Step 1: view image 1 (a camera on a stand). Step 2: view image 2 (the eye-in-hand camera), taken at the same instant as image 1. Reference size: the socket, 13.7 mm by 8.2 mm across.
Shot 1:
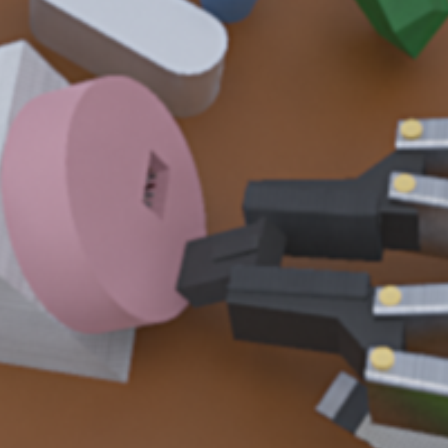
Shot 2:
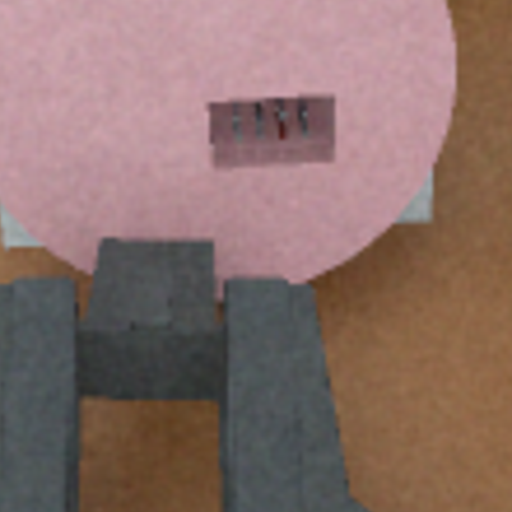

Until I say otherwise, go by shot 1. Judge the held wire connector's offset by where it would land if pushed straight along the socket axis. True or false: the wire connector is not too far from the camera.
False
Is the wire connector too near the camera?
No
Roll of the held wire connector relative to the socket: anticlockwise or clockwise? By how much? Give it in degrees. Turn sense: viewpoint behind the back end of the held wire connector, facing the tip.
5° clockwise
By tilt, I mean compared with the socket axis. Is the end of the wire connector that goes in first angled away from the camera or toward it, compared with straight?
away
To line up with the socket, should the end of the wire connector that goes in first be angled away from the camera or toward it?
toward
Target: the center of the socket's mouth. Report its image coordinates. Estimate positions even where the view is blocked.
(156, 185)
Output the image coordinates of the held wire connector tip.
(189, 274)
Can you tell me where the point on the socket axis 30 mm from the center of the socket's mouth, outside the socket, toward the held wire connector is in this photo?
(275, 158)
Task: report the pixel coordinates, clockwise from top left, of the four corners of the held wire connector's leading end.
(185, 241), (204, 260), (193, 308), (173, 290)
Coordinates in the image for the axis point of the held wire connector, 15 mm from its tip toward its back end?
(244, 261)
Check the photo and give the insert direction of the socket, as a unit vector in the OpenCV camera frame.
[-0.80, 0.21, 0.56]
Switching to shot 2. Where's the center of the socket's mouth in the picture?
(272, 132)
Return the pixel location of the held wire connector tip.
(157, 267)
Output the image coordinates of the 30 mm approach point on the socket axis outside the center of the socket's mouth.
(296, 279)
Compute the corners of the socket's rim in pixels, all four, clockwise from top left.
(207, 102), (334, 94), (335, 161), (212, 170)
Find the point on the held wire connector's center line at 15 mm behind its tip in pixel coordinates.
(152, 331)
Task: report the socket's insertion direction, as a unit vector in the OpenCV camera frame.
[0.01, -0.45, 0.89]
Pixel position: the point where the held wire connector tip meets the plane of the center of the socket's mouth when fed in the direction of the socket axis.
(157, 264)
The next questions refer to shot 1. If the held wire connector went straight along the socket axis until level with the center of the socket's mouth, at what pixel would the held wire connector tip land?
(187, 275)
